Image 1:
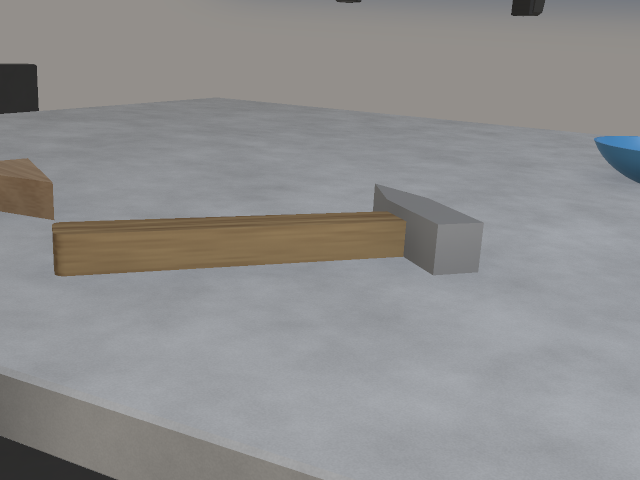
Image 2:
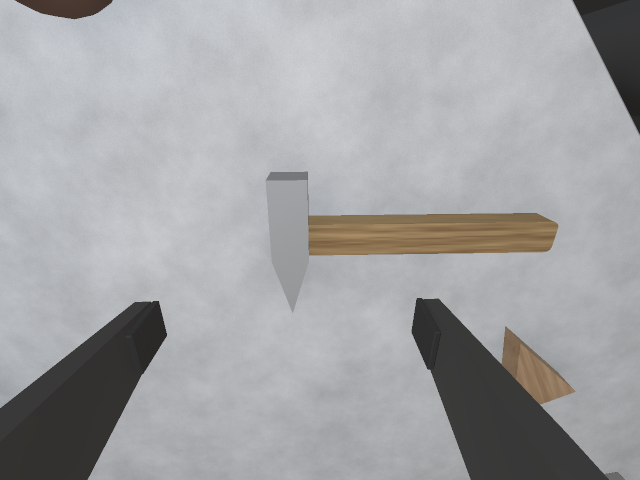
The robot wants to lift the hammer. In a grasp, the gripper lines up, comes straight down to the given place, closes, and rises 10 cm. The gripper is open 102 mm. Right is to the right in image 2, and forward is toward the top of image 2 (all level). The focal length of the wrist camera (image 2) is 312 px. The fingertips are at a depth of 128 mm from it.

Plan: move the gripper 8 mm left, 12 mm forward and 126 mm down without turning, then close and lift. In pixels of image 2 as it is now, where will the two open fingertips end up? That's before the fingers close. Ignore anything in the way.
(222, 199) and (356, 199)

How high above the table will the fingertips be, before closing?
17 mm

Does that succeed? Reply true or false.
true

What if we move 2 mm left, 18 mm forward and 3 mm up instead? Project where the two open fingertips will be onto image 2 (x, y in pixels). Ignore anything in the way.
(144, 283) and (416, 281)

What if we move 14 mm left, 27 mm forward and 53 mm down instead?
(170, 213) and (364, 212)

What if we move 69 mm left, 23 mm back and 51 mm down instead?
(89, 296) and (265, 294)

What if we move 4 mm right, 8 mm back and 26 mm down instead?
(199, 297) and (404, 295)

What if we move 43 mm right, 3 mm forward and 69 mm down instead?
(283, 241) and (450, 240)

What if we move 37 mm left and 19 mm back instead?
(84, 356) and (322, 352)

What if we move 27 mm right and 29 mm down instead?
(245, 280) and (450, 278)

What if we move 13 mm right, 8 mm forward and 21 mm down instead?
(208, 274) and (430, 272)
